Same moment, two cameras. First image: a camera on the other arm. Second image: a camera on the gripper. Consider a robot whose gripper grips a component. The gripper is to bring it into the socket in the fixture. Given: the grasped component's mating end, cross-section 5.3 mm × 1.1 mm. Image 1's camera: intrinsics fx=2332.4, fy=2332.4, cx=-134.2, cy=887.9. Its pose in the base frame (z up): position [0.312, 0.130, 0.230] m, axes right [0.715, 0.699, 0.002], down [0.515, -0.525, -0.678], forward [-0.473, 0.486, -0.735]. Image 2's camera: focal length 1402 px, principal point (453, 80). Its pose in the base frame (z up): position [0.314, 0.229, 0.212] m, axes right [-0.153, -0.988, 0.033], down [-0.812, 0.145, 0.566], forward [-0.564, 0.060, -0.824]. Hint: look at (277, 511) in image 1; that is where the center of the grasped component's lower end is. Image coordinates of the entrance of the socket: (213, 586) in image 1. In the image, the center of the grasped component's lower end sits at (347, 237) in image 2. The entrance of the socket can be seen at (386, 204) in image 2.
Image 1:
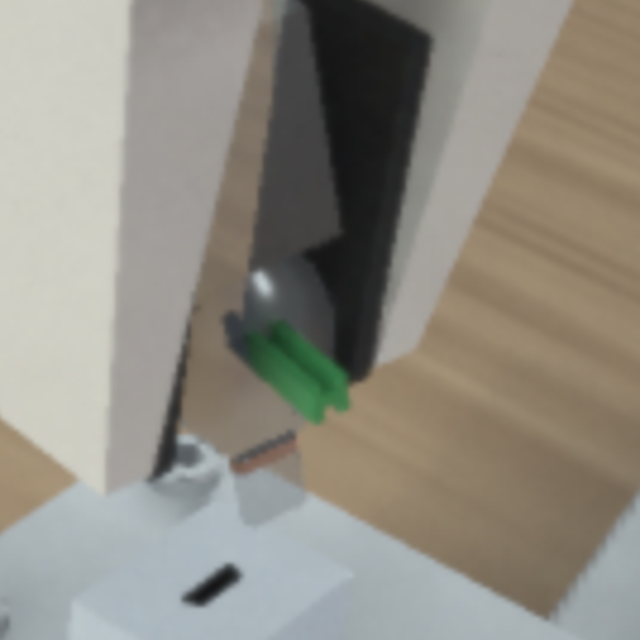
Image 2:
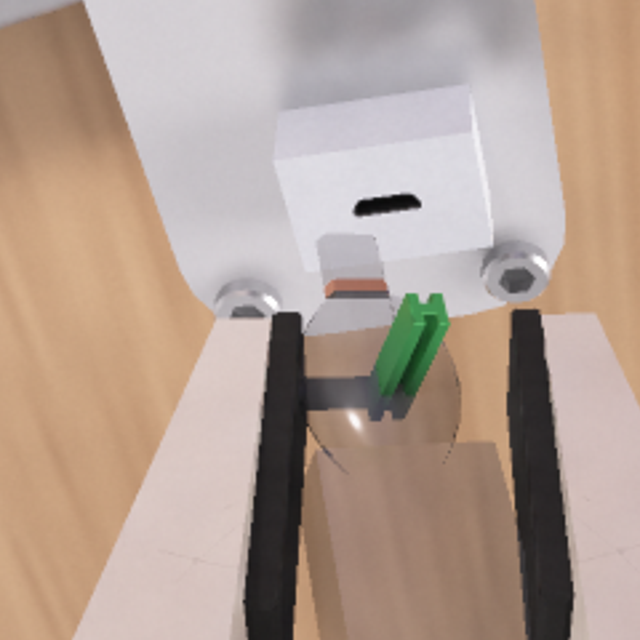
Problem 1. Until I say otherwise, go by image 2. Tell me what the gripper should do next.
Swing the component's back end 11 deg left and 12 deg to the near side, pivoting on its tip. Roll it 24 deg counterclockwise, as seen from its back end. Shift the component 3 mm right and 2 mm to the far side. Then guide it straight in.
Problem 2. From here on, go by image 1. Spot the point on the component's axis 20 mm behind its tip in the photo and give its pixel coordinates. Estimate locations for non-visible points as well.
(231, 270)
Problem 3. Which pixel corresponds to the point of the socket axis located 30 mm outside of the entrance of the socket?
(265, 228)
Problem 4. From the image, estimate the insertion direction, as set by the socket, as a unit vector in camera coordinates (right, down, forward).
[0.00, 0.68, 0.74]
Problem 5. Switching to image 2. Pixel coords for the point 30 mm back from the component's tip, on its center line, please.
(421, 586)
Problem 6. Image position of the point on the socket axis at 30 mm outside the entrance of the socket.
(383, 480)
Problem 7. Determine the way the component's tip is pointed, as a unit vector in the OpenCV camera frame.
[-0.22, -0.71, 0.67]
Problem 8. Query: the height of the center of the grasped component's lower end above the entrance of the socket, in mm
7 mm
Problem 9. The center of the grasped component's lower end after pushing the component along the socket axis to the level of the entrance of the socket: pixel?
(350, 184)
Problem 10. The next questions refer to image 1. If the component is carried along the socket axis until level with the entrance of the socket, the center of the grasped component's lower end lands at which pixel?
(265, 586)
